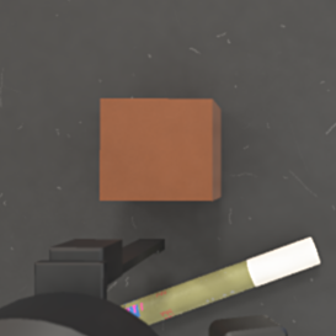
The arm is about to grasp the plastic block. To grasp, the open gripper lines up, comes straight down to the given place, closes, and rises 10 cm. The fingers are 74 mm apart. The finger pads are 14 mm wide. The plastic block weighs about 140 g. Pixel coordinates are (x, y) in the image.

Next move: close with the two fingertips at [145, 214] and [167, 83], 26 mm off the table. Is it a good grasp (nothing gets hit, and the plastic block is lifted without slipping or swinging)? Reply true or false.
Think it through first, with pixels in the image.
Way in: clear.
The fingers overlap it by 23 mm from their tips.
Width at the pads: 54 mm
Once gripped, the pads press on it about 10° from head-on.
Weight: about 140 g
Center of mass: [165, 151], 5 mm horizontally from the middle of where it's gripped
The pads can hold that.
Answer: true
